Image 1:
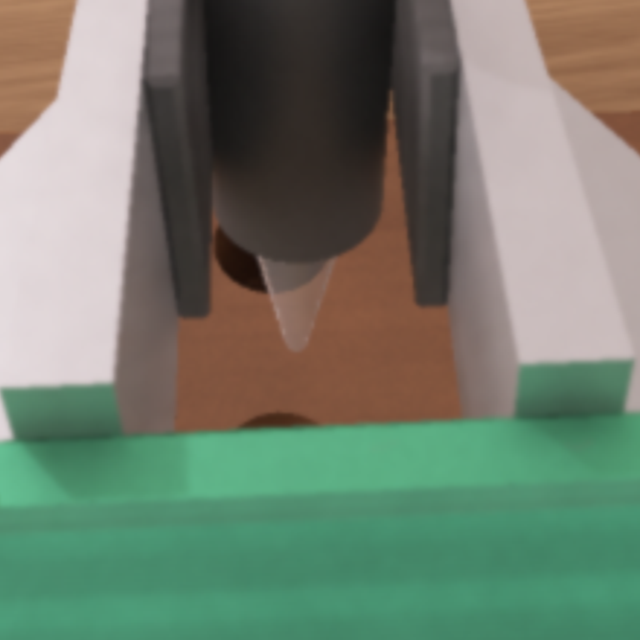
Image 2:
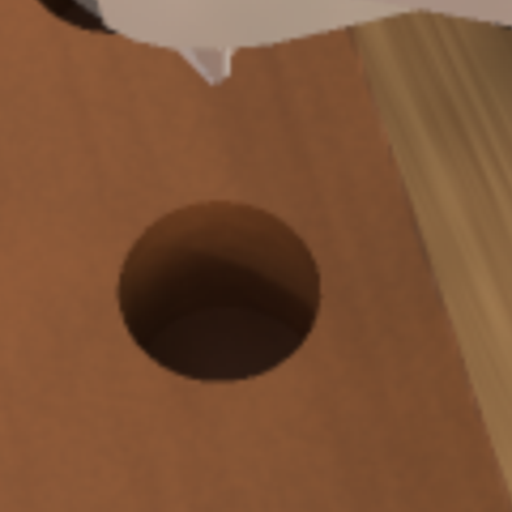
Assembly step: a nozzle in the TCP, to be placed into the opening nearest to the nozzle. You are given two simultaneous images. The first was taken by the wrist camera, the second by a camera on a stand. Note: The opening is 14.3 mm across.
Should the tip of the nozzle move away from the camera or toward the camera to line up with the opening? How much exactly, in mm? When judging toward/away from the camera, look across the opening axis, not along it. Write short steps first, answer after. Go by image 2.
Image 2: tip at x=216, y=70, opening at x=219, y=290
Image 1: tip at x=296, y=343, opening at x=280, y=474
Let g be the gap along the axis, d the offset away from image 2's camera, and s the offset to the right in image 2
s ≈ 0.9 mm
In image 2 it looks 14.3 mm out along the axis: 0.42 g + 0.91 d = 14.3
In image 1 it looks 11.2 mm out along the axis: 0.42 g - 0.17 d - 0.89 s = 11.2
Solving: g = 29.4 mm, d = 2.1 mm
Answer: Toward, 2.1 mm
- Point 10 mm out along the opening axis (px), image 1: x=278, y=430
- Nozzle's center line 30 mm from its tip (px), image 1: x=298, y=104
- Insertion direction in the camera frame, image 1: [0.01, 0.70, 0.71]
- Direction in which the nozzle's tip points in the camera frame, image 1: [0.00, 0.79, 0.62]
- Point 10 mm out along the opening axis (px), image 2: x=214, y=229
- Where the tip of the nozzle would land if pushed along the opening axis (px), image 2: x=230, y=263
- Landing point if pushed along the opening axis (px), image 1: x=297, y=486
